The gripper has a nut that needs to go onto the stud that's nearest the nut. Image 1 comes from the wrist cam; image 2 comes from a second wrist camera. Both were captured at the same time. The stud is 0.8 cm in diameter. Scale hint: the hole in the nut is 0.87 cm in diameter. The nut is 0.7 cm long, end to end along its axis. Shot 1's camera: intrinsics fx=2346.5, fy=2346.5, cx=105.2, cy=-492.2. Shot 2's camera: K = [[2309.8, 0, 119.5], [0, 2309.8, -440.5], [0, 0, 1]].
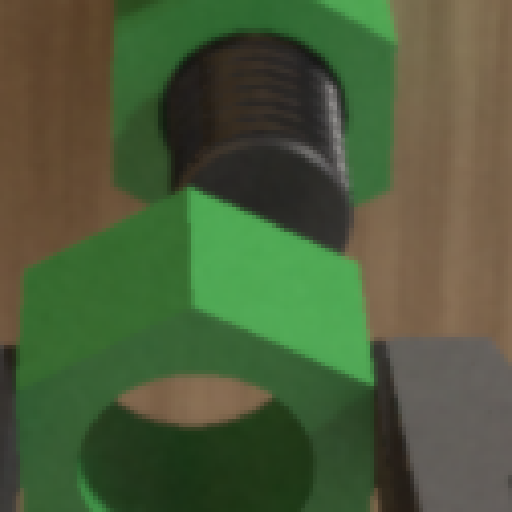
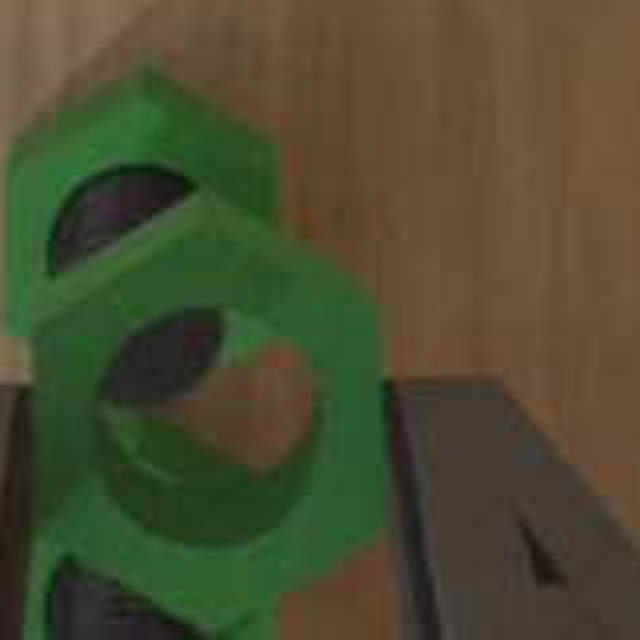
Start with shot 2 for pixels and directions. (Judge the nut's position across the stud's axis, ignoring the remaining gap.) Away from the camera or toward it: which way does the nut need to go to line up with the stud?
away

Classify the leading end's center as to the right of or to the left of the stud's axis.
right

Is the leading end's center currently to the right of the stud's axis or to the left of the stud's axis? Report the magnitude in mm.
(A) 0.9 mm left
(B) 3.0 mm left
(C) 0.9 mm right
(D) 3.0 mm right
D

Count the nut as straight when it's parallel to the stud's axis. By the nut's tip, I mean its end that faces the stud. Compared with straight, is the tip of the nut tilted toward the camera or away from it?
The tip is tilted 7° away from the camera.

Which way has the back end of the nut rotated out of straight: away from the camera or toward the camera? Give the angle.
Toward the camera, 7°
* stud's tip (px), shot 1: [261, 222]
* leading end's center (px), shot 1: [192, 337]
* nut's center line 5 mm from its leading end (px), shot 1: [195, 432]
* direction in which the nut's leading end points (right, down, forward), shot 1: [0.01, -0.37, 0.93]
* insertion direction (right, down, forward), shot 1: [0.02, -0.26, 0.96]
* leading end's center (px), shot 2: [206, 377]
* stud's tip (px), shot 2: [134, 324]
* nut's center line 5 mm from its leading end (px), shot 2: [206, 413]
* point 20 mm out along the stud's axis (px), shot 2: [120, 539]
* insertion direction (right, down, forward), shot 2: [0.03, -0.04, 1.00]
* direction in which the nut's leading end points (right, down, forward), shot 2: [0.03, 0.08, 1.00]
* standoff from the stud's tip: 7.2 mm
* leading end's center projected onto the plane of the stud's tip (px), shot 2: [205, 311]
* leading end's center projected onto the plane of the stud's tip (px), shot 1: [189, 234]

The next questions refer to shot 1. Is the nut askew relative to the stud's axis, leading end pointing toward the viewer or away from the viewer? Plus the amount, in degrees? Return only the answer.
toward, 7°
